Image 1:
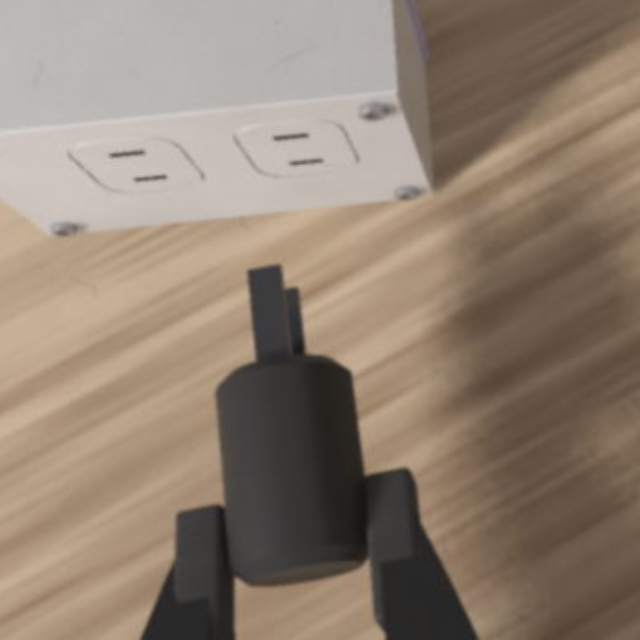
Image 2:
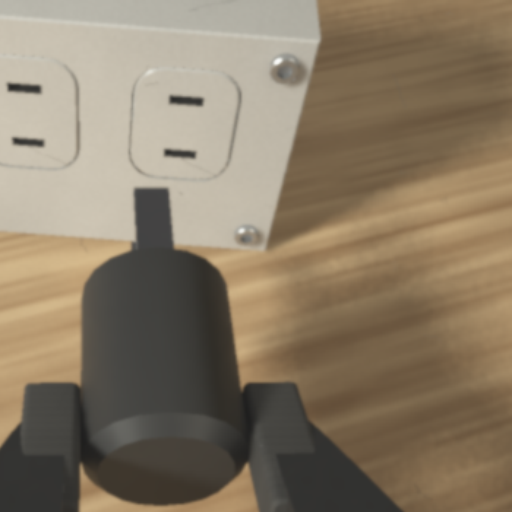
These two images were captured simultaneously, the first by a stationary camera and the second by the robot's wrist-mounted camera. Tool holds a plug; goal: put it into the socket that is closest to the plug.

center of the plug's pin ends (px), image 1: (273, 278)
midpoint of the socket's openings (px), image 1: (298, 149)
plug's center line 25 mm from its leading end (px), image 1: (287, 403)
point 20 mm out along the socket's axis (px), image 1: (302, 244)
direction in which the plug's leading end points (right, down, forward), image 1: [-0.19, -0.91, 0.36]
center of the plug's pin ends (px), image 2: (149, 217)
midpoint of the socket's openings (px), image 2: (183, 128)
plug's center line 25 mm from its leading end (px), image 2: (155, 316)
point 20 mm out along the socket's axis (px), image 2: (180, 196)
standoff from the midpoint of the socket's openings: 26.3 mm
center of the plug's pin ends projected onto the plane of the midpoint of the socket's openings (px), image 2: (154, 125)
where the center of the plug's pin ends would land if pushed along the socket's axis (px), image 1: (270, 152)

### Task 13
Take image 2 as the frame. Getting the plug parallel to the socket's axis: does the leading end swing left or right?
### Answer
right

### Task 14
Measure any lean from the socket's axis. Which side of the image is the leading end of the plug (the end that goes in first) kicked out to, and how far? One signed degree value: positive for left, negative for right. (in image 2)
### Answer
5.0°

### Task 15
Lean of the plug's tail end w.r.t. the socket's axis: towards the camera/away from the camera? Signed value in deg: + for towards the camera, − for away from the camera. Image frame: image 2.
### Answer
2.9

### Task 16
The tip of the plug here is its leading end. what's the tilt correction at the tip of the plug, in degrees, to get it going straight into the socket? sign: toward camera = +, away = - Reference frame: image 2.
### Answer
+2.9°

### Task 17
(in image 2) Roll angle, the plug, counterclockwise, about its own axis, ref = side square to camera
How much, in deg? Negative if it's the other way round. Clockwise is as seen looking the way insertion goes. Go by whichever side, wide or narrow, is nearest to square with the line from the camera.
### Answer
-6.0

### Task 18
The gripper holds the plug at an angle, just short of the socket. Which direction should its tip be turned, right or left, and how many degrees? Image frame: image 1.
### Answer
Right, 4.0 degrees

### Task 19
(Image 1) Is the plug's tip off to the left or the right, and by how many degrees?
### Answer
The left, 4.0°
